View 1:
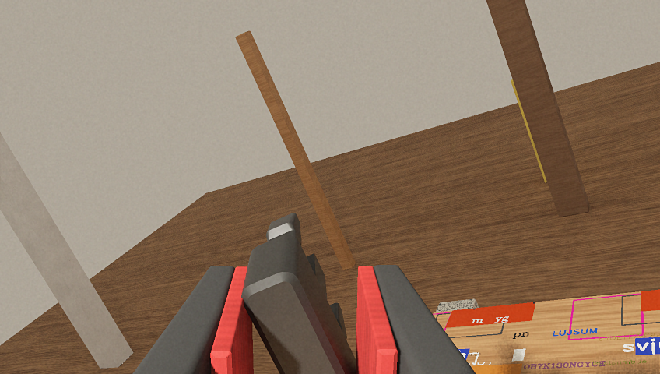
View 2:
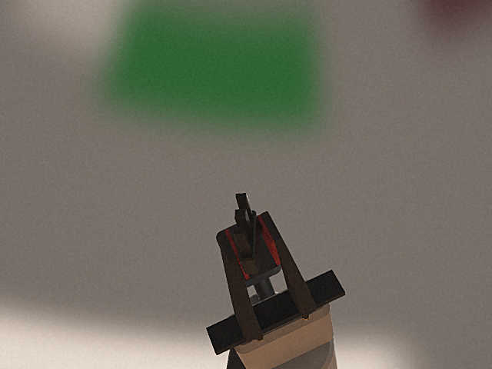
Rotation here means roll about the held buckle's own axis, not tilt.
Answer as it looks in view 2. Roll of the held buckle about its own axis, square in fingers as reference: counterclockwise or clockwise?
clockwise

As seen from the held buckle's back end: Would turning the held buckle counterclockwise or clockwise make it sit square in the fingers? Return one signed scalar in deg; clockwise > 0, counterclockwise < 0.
24

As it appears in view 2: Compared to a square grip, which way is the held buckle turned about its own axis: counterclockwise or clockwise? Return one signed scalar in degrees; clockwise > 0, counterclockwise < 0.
24
